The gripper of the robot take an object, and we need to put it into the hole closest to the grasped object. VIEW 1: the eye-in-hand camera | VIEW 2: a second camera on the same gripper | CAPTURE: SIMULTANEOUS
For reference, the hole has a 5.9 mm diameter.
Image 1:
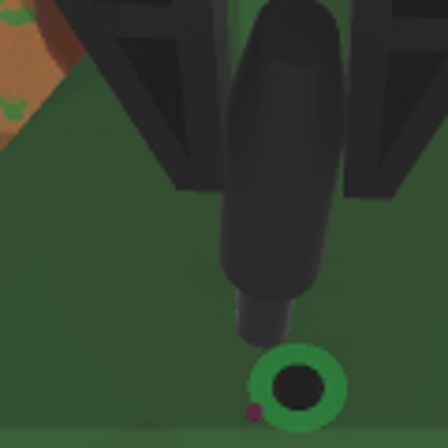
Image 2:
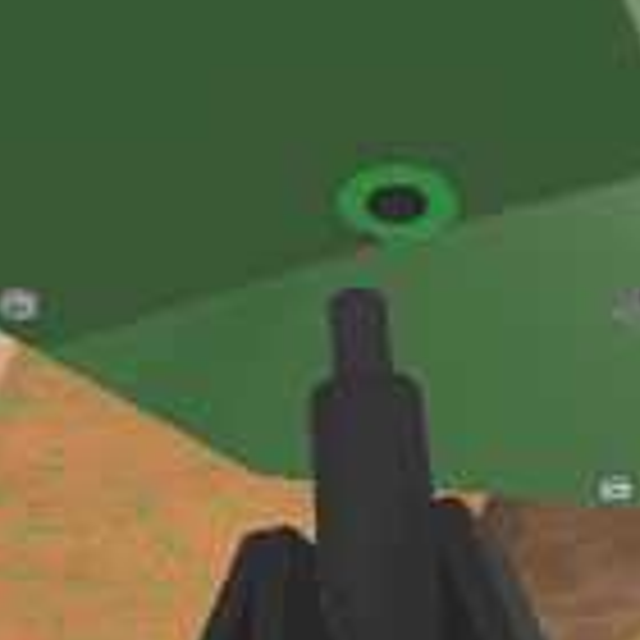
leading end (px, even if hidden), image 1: [261, 329]
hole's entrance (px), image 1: [298, 387]
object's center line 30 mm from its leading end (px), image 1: [289, 92]
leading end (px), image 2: [356, 299]
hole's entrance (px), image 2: [397, 203]
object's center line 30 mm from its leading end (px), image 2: [383, 605]
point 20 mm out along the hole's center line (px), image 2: [394, 386]
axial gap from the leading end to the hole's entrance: 10 mm
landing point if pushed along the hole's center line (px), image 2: [359, 214]
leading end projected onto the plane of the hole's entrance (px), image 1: [263, 386]
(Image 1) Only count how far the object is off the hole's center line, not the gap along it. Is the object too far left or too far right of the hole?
left
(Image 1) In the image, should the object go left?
No
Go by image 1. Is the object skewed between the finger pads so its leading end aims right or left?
left
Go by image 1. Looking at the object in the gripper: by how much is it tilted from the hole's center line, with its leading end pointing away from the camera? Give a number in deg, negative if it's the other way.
0.5
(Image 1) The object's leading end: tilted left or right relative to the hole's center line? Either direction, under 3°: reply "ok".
left
